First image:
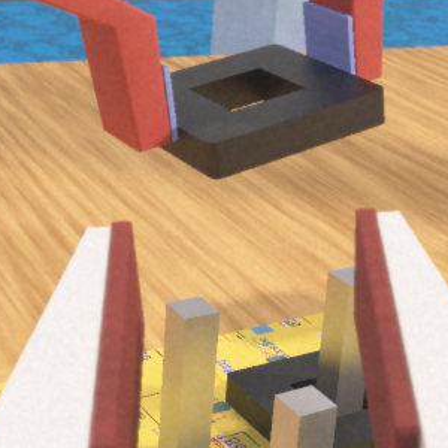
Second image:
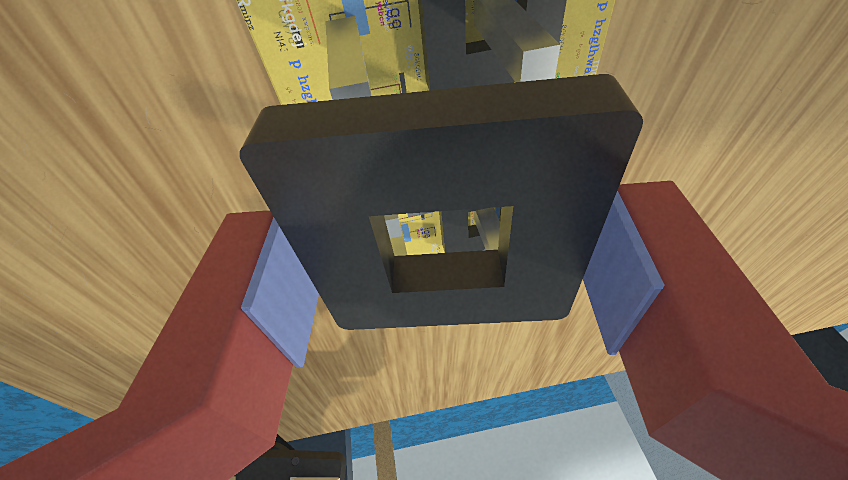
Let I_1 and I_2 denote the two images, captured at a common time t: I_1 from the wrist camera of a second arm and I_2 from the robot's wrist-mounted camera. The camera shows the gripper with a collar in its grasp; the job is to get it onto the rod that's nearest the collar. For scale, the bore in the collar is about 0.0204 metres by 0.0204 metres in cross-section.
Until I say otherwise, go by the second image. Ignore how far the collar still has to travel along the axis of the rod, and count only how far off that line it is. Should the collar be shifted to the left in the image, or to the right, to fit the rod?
It should be shifted to the left.
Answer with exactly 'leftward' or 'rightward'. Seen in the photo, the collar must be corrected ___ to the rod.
leftward
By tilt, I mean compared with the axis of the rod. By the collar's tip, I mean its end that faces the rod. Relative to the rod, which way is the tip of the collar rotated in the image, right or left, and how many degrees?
Right, 11 degrees
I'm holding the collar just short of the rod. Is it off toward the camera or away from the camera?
It's off toward the camera.
